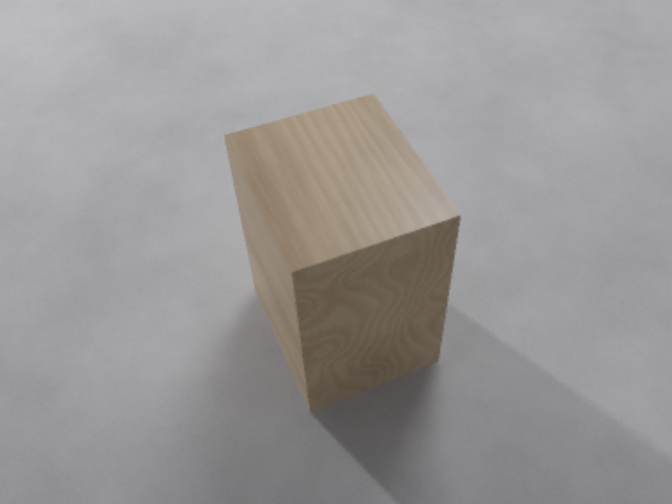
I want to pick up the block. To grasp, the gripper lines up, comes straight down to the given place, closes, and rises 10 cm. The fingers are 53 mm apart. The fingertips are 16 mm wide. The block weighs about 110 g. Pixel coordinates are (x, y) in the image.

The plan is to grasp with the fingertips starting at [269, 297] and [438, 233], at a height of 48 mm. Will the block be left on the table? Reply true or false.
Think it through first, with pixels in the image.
Way in: clear.
The fingers overlap it by 23 mm from their tips.
Width at the pads: 46 mm
Once gripped, the pads press on it head-on.
Weight: about 110 g
Center of mass: [340, 258], 13 mm horizontally from the middle of where it's gripped
The pads can hold that.
Answer: false
